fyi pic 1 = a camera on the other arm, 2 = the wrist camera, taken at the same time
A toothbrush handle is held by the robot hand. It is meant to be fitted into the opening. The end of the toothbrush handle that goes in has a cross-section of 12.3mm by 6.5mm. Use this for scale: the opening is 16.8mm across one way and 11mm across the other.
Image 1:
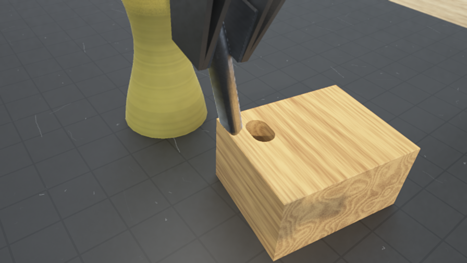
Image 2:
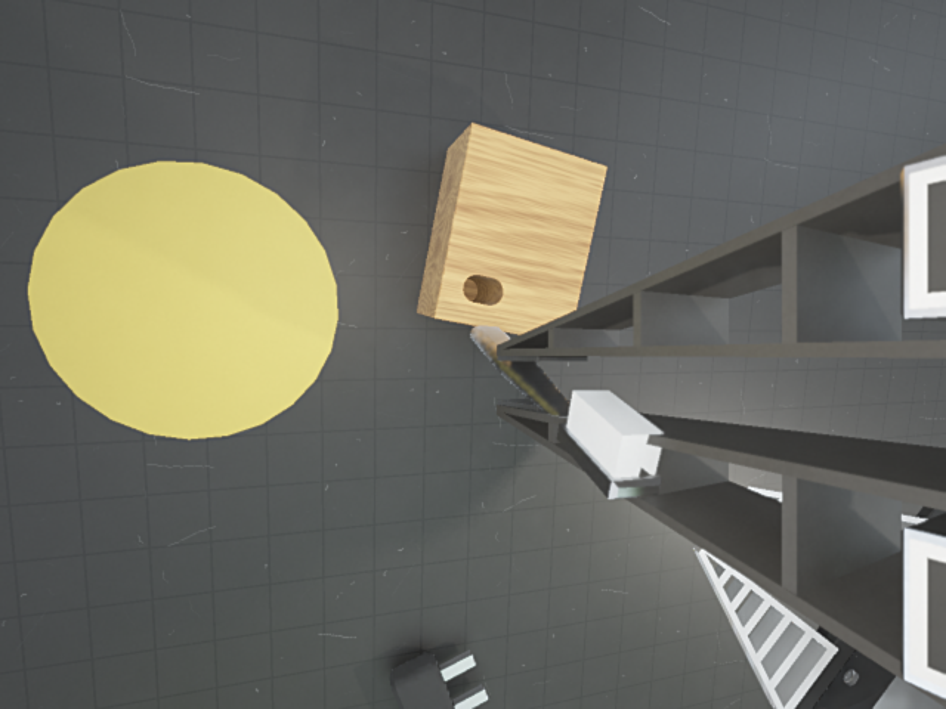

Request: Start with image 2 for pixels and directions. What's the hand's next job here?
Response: Tilt the toothbrush handle's rear end 12° toward the top of the picture, pivoting on its leading end. Roll it 10° clockwise, as seen from its rear end. Move the toothbrush handle 15.7 mm toward the top of the picture. Then guide it straight in.

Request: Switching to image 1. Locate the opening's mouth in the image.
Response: [260, 130]

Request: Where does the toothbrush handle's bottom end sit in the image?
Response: [232, 130]

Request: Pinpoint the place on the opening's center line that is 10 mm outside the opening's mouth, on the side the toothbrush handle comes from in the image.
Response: [262, 113]

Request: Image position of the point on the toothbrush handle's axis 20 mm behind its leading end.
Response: [225, 95]

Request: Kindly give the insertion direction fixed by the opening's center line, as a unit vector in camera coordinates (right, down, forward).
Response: [-0.04, 0.77, 0.63]

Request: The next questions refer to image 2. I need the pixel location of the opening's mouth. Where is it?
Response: [483, 290]

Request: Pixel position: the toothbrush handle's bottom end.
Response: [483, 331]

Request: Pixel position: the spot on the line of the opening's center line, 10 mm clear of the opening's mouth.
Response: [491, 290]

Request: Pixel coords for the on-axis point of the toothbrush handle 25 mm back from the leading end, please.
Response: [503, 352]

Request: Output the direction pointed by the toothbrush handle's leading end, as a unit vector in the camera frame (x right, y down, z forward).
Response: [-0.26, -0.33, 0.91]

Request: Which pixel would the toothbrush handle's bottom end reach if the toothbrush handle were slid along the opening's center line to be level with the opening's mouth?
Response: [478, 329]

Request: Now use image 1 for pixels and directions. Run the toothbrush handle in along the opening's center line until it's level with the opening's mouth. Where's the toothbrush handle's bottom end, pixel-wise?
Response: [231, 141]
